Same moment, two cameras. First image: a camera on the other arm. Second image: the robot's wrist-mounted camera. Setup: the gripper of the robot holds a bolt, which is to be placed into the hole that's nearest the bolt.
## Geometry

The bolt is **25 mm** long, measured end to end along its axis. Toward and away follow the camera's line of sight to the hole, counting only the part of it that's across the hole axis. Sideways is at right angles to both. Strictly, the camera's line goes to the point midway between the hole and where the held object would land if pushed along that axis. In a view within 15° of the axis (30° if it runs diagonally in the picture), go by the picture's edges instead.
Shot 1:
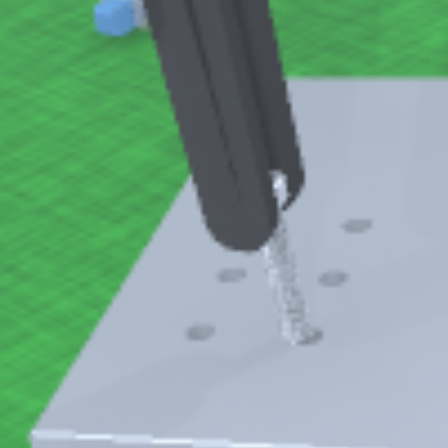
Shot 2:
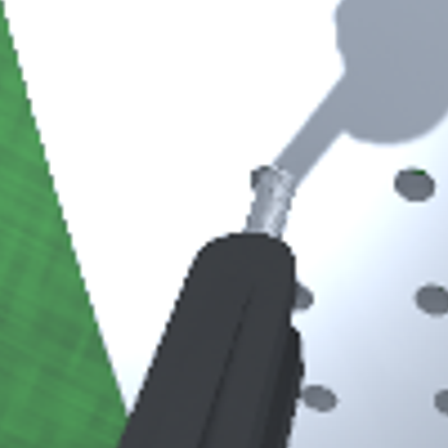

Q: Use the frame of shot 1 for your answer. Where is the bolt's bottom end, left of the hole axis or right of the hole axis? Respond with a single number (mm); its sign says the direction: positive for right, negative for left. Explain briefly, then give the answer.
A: Leading end at [297, 334], hole at [307, 336]
Gap along the axis ≈ 0.3 mm
Pushed straight in, it lands at [298, 336]
Its miss has a component of 9.2 px left
Scale that way ≈ 7.37 px/mm
Offset = 9.2 / 7.37 = 1.2 mm
Final answer: -1.2

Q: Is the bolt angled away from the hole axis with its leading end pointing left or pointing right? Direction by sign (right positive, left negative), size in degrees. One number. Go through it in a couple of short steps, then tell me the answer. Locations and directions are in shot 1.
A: Leading end at [297, 334]
10 mm back along its center line: [282, 273]
If it were straight, that would be at [288, 271]
The difference has a component of 6.3 px left
At about 7.5 px/mm, that's 6.3 / 7.5 = 0.8 mm
Its rear end leans asin(0.8 / 10) = 5° that way, so its leading end points right
Final answer: 5

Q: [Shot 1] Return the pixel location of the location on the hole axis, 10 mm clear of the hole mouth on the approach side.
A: [298, 272]

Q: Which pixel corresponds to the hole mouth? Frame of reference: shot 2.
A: [268, 183]

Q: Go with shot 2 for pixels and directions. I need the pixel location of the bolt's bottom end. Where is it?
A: [278, 183]

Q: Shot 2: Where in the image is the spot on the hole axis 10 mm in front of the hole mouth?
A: [242, 243]

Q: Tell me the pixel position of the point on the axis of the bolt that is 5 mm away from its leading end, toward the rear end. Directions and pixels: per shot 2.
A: [269, 211]

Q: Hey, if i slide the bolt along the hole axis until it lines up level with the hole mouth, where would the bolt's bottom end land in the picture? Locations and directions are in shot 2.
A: [279, 181]

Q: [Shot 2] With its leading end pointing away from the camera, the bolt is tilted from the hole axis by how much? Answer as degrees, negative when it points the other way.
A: 4

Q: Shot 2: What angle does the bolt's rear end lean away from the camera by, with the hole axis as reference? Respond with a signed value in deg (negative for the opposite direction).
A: -4

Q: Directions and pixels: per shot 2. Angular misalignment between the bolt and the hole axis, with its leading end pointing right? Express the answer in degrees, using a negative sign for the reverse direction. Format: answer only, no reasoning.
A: -3

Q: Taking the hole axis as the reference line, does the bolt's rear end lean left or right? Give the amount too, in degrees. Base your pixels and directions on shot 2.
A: right, 3 degrees
